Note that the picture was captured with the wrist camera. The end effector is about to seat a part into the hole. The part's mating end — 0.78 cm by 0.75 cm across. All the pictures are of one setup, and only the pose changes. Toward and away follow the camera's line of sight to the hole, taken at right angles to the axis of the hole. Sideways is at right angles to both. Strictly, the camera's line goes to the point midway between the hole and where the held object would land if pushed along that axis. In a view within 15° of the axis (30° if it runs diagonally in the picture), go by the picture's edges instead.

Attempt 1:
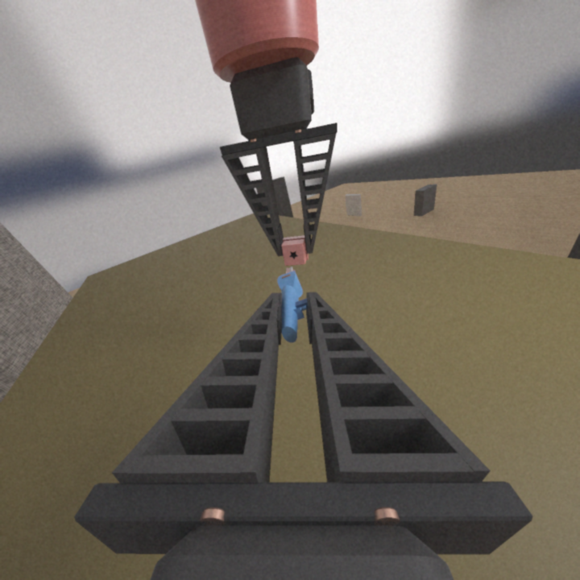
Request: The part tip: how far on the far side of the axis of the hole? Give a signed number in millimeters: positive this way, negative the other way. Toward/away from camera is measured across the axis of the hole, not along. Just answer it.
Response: 4

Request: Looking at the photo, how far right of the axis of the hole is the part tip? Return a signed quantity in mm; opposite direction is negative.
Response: 2

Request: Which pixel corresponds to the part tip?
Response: [290, 270]

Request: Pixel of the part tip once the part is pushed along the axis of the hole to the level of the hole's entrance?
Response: [294, 259]

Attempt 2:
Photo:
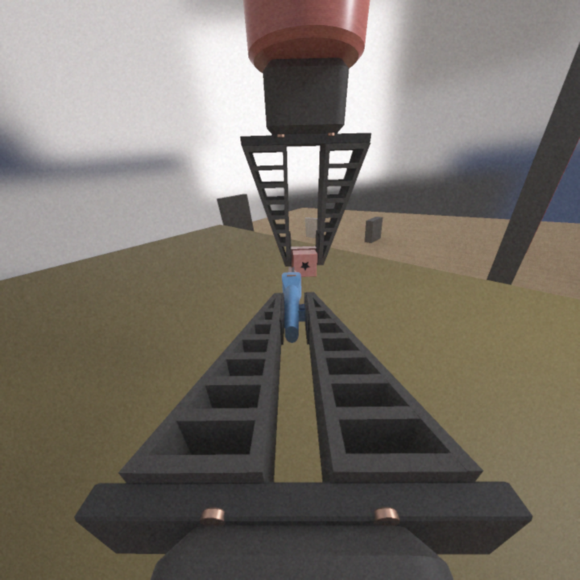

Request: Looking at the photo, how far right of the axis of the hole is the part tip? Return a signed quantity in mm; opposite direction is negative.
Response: -12

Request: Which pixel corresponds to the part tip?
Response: [291, 270]

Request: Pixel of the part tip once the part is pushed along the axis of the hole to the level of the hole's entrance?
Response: [291, 268]

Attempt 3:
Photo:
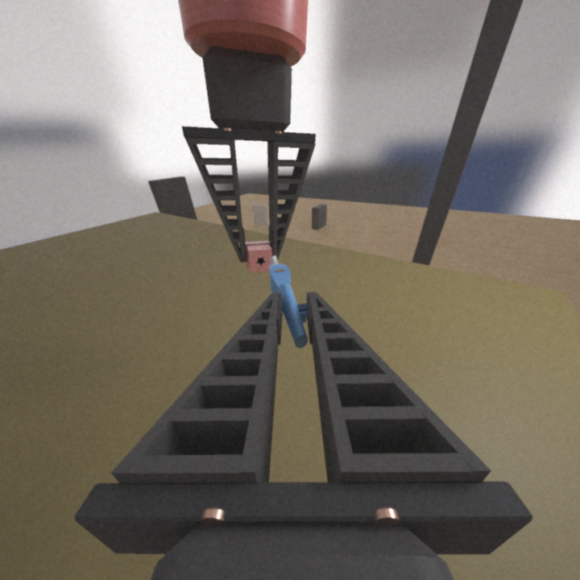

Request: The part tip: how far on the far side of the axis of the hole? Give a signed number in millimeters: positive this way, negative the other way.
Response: -3

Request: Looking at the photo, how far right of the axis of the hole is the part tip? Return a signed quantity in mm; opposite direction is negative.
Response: 10

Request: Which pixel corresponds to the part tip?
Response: [272, 259]

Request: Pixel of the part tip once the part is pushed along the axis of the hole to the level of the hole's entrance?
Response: [269, 253]

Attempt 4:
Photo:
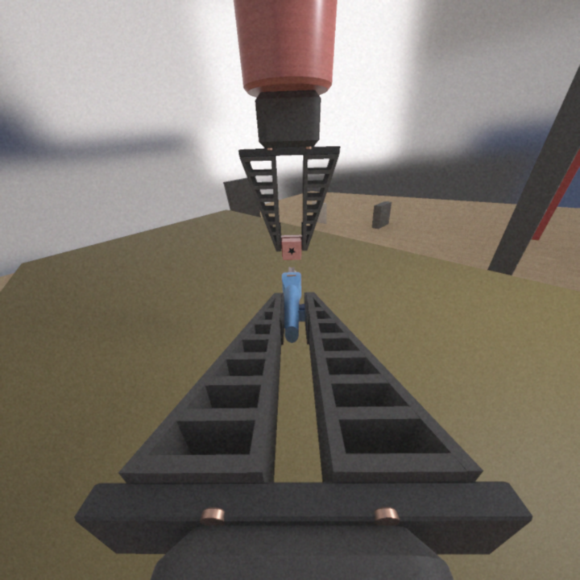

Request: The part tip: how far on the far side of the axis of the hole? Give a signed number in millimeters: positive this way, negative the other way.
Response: 0

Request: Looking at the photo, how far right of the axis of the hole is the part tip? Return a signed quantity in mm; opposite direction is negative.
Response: 0

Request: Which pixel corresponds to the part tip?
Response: [291, 270]

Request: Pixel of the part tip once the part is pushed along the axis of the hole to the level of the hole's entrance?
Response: [291, 251]

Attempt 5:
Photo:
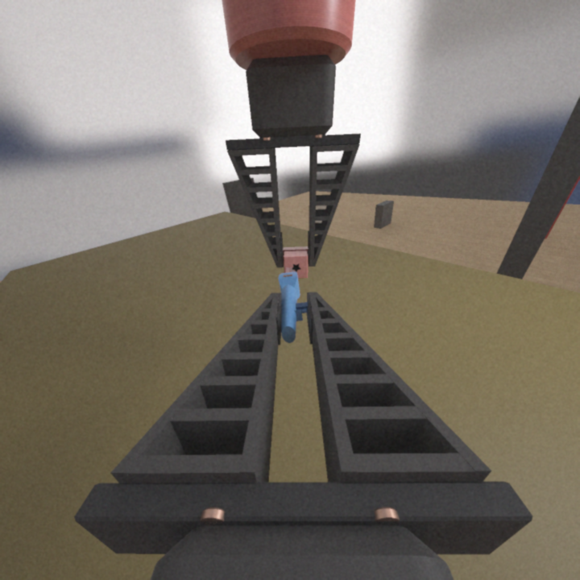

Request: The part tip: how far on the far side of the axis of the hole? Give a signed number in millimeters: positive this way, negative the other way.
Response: 0

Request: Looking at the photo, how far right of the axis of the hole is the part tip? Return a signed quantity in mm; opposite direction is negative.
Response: -6

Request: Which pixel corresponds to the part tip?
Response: [289, 270]

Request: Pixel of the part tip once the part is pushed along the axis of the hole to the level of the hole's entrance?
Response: [289, 268]

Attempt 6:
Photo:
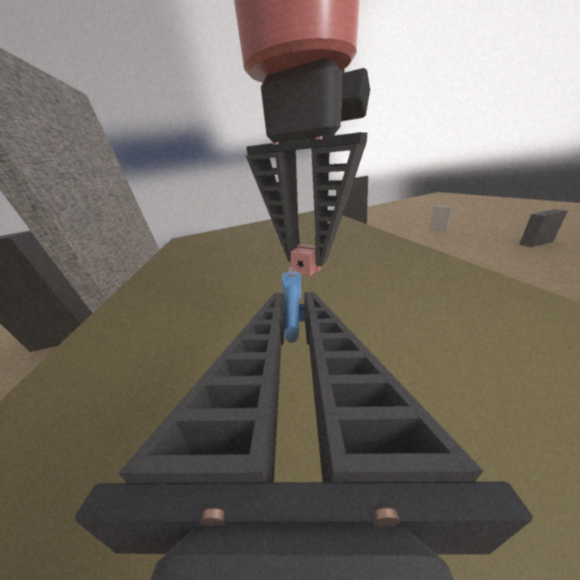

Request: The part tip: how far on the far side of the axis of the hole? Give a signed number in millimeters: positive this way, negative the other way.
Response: 0

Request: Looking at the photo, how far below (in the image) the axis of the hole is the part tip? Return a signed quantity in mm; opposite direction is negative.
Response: 0

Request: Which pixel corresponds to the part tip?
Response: [291, 270]

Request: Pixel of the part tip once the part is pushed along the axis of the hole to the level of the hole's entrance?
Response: [300, 264]

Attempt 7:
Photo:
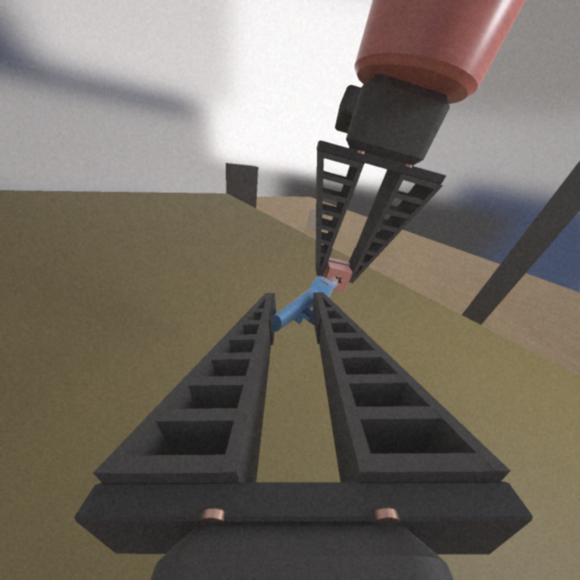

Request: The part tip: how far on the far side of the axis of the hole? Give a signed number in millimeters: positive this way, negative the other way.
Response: -5

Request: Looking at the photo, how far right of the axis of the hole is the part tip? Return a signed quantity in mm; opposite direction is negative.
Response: -2

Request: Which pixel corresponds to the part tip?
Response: [335, 280]

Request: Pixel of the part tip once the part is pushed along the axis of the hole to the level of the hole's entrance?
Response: [333, 276]

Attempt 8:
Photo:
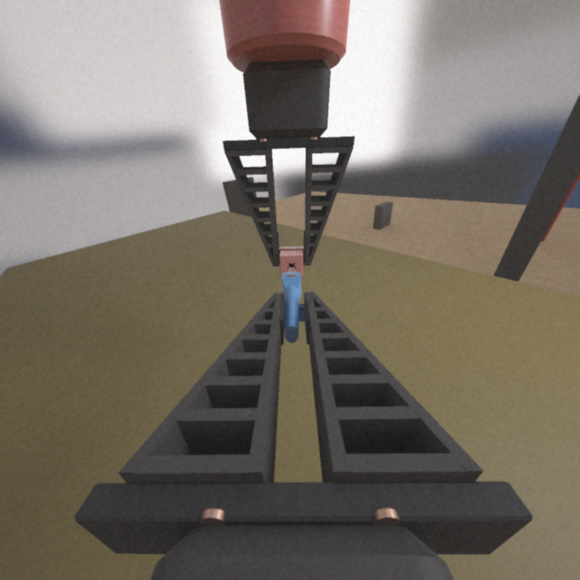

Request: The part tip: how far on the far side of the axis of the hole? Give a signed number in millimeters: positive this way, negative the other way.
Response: 0

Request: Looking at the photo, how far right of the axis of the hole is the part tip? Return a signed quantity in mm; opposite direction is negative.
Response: 0

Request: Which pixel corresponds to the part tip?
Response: [291, 270]

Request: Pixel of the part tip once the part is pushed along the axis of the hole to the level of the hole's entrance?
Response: [291, 266]
